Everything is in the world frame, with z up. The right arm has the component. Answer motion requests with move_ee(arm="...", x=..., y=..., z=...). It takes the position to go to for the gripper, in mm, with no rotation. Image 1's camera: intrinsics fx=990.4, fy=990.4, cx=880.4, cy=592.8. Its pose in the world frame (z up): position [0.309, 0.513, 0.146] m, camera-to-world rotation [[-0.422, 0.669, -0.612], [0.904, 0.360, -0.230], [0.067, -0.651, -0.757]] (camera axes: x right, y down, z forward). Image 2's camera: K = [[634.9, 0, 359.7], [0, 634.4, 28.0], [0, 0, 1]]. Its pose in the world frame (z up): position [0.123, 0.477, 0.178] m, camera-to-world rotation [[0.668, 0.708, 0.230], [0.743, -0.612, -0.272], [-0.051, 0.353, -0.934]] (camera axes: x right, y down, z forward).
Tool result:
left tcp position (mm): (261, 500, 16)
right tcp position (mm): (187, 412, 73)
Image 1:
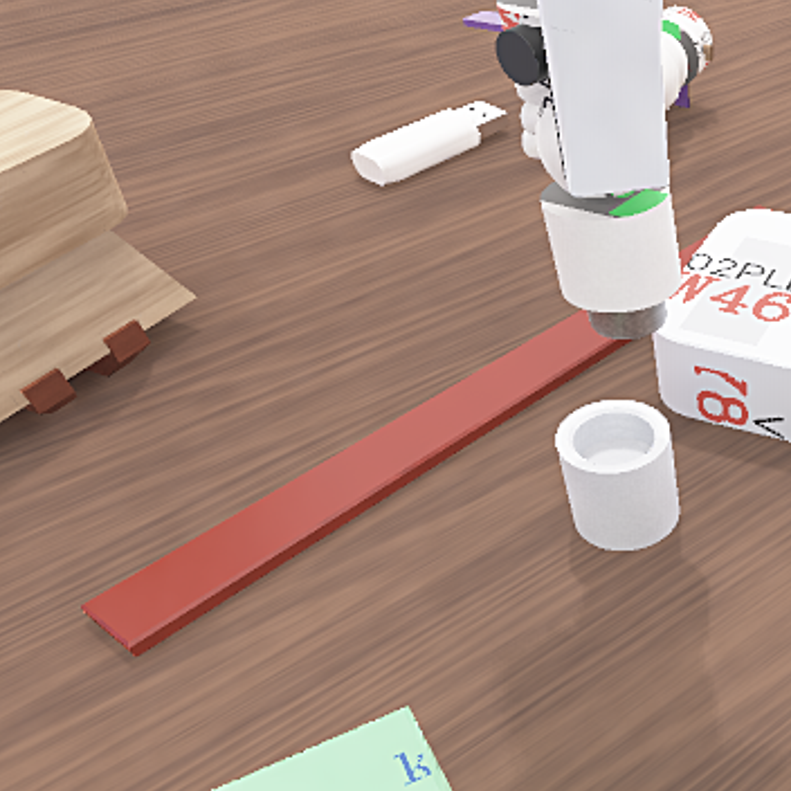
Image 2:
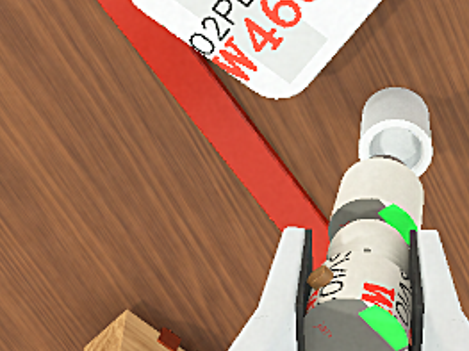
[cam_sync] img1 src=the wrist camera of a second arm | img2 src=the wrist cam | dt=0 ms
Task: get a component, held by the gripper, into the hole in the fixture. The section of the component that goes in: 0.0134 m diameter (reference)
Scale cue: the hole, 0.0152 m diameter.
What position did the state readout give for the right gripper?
(187, 412, 73)

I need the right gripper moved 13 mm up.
move_ee(arm="right", x=187, y=412, z=86)

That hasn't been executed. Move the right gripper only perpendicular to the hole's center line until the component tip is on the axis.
move_ee(arm="right", x=194, y=410, z=73)
